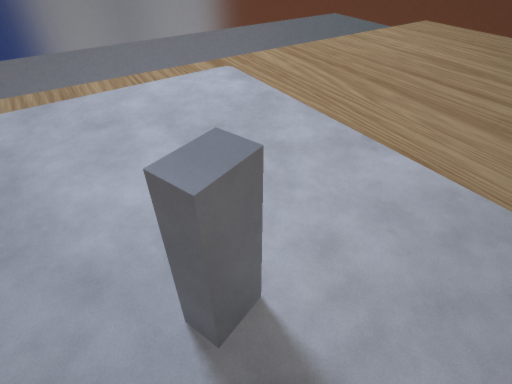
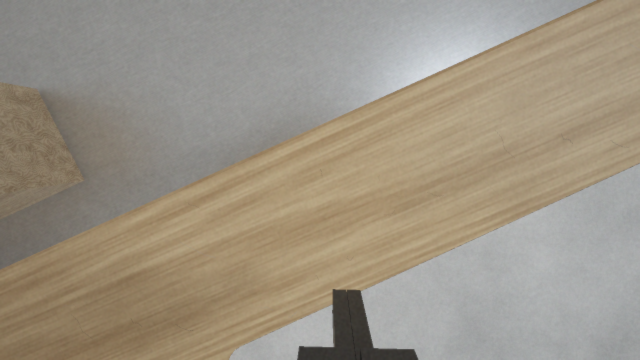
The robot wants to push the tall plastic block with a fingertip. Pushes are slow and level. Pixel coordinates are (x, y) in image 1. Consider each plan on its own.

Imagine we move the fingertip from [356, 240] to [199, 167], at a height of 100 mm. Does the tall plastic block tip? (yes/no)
yes

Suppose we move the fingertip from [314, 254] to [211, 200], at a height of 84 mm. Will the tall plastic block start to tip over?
Yes
